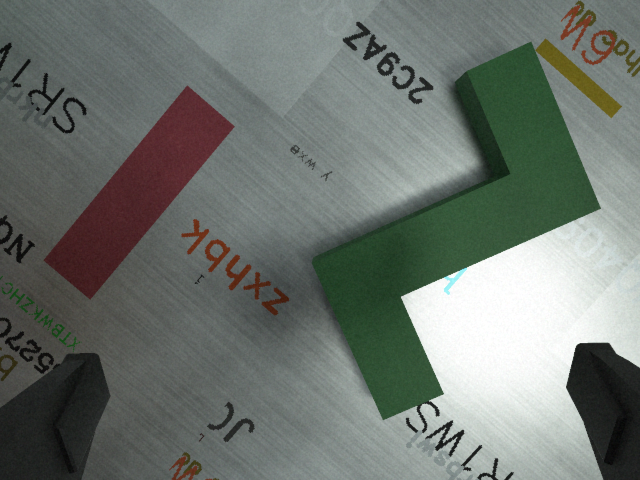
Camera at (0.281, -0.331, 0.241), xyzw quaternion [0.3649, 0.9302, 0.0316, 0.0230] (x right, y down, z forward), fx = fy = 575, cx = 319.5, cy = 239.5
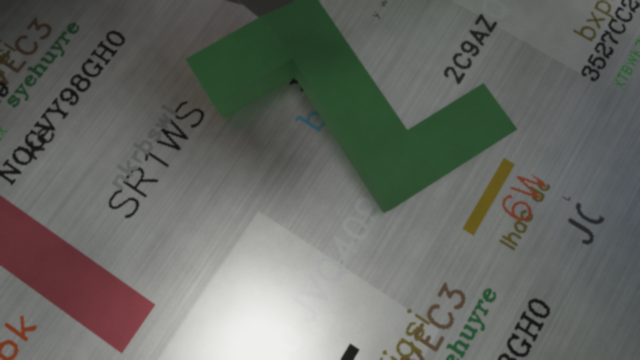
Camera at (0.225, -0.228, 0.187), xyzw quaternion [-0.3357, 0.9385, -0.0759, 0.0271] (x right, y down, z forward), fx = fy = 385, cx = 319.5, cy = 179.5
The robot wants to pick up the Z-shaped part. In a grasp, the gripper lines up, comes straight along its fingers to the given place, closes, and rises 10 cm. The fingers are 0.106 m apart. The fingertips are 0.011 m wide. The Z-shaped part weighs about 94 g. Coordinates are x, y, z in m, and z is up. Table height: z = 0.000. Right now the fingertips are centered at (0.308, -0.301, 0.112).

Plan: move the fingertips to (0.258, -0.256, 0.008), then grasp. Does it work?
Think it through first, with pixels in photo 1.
Open fingertips: (367, 296) and (629, 290)
Their height above the table: 0.008 m
Way in: a finger hits the Z-shaped part at (367, 334).
Answer: No

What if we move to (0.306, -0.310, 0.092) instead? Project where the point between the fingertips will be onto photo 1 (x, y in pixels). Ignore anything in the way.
(316, 318)

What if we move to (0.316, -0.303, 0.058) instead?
(312, 334)

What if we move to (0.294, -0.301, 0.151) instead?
(398, 388)

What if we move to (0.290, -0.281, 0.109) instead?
(448, 379)
